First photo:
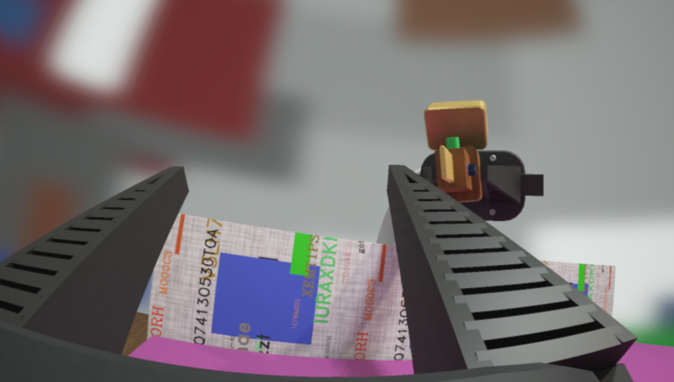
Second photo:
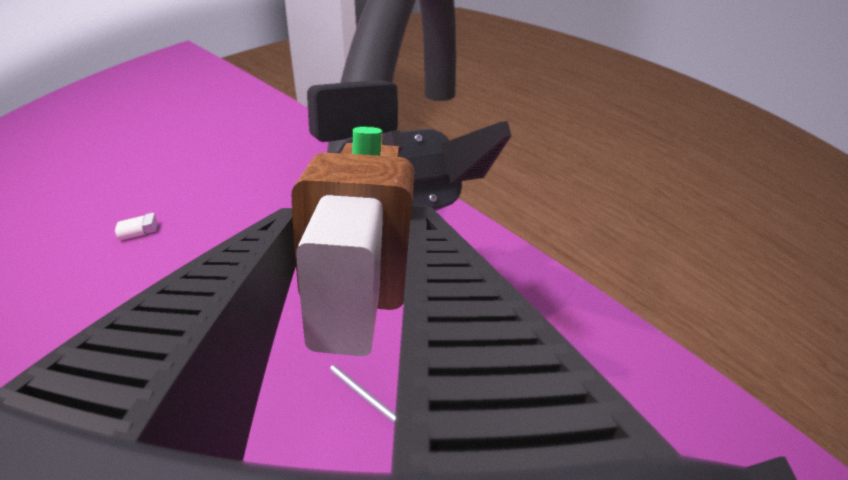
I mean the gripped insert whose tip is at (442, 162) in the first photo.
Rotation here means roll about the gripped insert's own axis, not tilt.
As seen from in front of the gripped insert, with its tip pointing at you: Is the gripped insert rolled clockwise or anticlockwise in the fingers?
Anticlockwise

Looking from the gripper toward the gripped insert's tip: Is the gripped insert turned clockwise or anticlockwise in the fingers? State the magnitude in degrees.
Clockwise, 5°

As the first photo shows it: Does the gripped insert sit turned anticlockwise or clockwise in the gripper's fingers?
Anticlockwise

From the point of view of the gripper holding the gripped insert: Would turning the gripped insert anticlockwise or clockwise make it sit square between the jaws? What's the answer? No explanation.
Anticlockwise
